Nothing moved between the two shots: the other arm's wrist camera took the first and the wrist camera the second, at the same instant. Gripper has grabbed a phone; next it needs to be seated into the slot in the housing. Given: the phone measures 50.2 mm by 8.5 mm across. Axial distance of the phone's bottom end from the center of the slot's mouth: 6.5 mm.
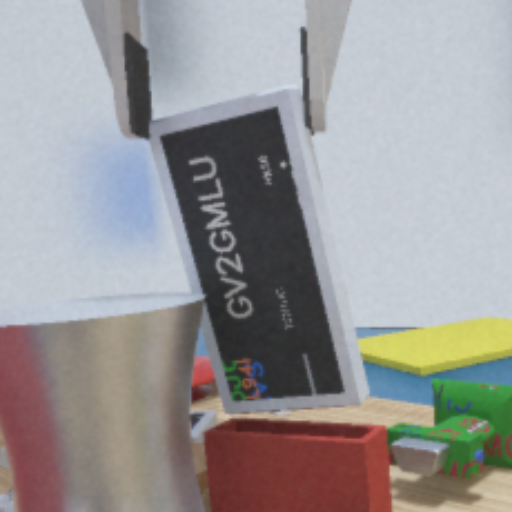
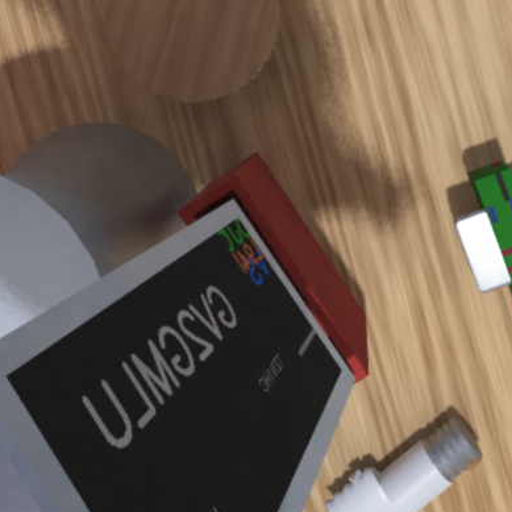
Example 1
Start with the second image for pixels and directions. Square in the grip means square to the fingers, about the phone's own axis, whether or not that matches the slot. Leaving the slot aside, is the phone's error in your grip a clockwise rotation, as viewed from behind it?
Yes
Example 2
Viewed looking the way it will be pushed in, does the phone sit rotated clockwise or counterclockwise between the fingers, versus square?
clockwise
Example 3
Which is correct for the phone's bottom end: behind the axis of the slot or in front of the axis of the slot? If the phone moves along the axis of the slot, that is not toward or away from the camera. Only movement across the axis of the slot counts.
In front
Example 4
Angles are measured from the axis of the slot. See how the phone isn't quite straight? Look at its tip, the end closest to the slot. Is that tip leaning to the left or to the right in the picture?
Right
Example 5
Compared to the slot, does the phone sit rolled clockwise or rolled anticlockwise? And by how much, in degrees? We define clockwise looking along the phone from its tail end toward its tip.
Anticlockwise, 3°
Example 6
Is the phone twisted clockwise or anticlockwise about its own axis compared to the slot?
Anticlockwise
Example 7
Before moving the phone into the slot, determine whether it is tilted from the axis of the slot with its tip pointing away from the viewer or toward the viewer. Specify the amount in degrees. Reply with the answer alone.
Toward, 3°
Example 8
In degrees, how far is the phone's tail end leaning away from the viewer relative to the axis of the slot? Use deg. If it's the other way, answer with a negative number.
3
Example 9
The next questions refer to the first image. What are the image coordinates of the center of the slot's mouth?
[293, 428]
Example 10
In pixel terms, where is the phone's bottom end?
[296, 406]
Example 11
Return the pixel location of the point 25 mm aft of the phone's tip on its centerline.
[278, 335]
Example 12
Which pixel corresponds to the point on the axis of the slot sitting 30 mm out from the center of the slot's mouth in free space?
[285, 338]
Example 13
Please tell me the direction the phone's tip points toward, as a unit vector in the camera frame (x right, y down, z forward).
[0.21, 0.95, 0.23]
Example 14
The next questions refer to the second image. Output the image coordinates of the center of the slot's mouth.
[272, 293]
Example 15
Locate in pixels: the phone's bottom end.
[280, 295]
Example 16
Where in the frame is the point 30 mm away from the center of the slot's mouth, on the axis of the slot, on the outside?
[257, 339]
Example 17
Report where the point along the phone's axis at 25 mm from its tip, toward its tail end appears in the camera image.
[248, 334]
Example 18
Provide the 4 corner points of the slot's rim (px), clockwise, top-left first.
[192, 215], [232, 189], [353, 372], [312, 398]
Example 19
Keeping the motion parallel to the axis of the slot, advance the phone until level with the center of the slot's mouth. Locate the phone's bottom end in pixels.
[283, 287]
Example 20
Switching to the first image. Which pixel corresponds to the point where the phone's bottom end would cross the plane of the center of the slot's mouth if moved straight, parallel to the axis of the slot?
[297, 425]
